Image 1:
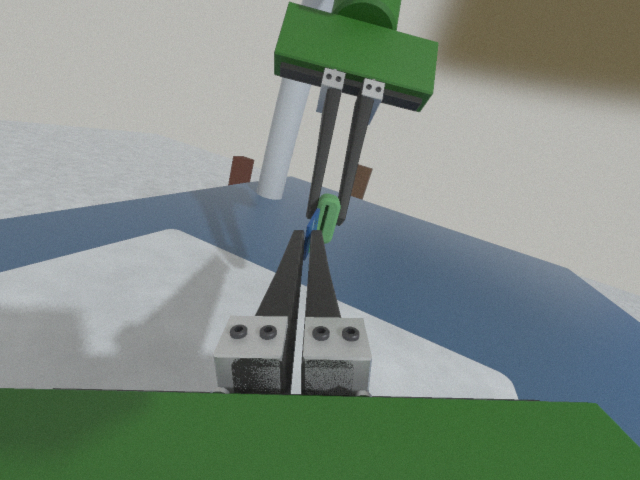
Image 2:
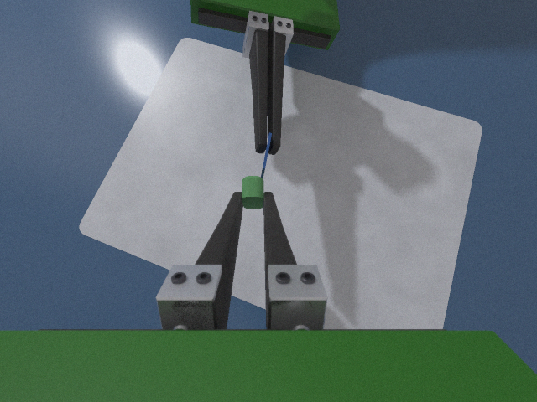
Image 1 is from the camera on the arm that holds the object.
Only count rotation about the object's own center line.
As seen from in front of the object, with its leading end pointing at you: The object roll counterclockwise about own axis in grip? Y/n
yes
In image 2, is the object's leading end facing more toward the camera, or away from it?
toward
